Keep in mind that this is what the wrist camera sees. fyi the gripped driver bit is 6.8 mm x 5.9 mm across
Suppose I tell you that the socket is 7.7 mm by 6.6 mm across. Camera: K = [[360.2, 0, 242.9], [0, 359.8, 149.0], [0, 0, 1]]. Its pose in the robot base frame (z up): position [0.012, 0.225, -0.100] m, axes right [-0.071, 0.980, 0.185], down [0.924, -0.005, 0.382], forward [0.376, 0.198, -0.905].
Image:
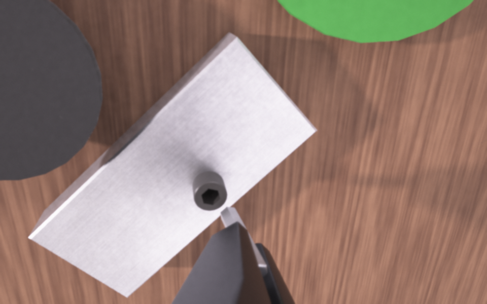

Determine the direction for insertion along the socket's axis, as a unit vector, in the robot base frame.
[0.00, 0.00, -1.00]
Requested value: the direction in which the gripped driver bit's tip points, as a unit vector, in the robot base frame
[-0.02, -0.14, -0.99]
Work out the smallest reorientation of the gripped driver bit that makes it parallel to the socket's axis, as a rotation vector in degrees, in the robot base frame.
[8, -1, 0]
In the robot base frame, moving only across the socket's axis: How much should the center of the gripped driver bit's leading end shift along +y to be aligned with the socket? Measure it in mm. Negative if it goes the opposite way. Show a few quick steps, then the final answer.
Move right ≈ -4.9 mm, along [-0.24, 0.97, 0.00]
Move to the far side ≈ -7.0 mm, along [0.97, 0.24, 0.00]
y: -4.9 × 0.97 + -7.0 × 0.24 = -6.4 mm
=> -6.4
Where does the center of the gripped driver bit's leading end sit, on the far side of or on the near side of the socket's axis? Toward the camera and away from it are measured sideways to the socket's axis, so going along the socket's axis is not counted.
far side
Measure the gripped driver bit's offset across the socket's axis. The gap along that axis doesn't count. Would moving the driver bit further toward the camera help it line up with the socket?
Yes
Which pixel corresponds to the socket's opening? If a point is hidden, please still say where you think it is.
[210, 196]
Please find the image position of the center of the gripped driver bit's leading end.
[227, 213]
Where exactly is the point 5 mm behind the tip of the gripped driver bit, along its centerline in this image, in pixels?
[231, 220]
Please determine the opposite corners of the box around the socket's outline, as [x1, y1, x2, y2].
[201, 188, 220, 204]
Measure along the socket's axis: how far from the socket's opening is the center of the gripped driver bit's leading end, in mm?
3.0 mm
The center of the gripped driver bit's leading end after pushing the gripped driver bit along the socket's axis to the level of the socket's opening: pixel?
[226, 208]
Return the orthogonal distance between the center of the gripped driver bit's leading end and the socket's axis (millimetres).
8.6 mm
